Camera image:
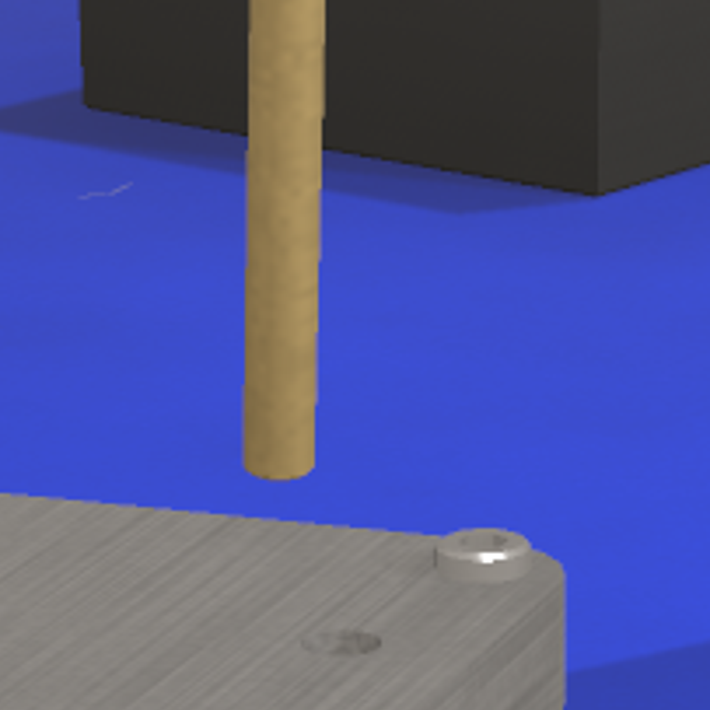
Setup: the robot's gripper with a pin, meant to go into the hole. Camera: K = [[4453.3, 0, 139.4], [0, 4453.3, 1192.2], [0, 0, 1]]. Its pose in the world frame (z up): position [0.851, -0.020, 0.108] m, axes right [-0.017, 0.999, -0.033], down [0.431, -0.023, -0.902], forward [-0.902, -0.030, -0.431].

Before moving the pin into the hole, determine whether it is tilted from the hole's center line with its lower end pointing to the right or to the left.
left
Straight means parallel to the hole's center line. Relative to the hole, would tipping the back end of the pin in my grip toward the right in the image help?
No
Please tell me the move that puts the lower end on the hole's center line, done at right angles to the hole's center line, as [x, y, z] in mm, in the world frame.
[-0.4, 3.5, 0.0]
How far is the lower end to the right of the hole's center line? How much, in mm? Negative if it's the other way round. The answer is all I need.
-3.5
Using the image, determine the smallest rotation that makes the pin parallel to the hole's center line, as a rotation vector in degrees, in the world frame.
[2, -7, 0]
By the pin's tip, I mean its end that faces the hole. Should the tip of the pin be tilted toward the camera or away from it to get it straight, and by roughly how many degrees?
Toward the camera, 7°
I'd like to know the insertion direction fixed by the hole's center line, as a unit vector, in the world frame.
[0.00, 0.00, -1.00]
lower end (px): (278, 468)
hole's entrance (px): (341, 643)
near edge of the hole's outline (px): (341, 656)
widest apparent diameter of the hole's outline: 82 px
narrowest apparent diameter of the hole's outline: 26 px
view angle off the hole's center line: 71 degrees
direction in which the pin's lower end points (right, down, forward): [0.00, 0.84, 0.54]
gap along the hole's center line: 10.9 mm
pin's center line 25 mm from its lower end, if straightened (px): (269, 33)
